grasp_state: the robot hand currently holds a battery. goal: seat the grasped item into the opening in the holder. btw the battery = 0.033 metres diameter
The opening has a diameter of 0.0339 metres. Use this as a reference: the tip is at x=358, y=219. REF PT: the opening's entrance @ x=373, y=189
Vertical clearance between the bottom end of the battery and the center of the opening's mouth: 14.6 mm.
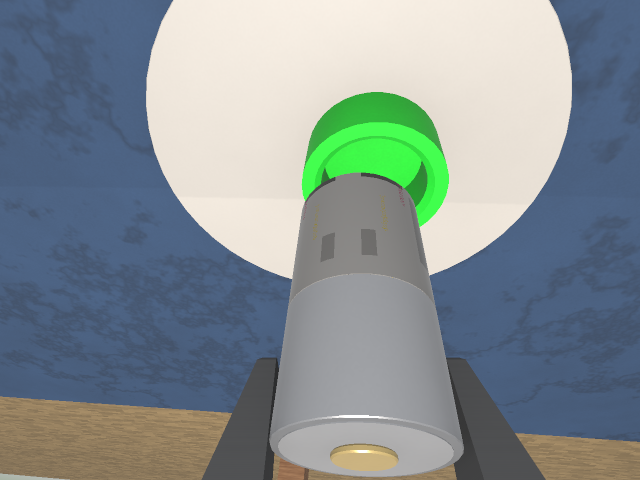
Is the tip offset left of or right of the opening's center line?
left
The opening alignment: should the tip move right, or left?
right
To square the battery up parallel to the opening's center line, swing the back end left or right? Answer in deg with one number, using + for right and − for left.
-1
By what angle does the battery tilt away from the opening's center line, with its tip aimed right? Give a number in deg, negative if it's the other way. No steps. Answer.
-1
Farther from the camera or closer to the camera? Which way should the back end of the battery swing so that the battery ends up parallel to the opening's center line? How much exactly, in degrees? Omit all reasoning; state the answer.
0°
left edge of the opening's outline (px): x=320, y=191
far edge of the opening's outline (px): x=373, y=228
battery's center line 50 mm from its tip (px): x=362, y=390
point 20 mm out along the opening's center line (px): x=375, y=233
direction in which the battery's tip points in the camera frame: [0.06, -0.70, 0.71]
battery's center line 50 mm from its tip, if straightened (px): x=356, y=390
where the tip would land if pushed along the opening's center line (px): x=358, y=189
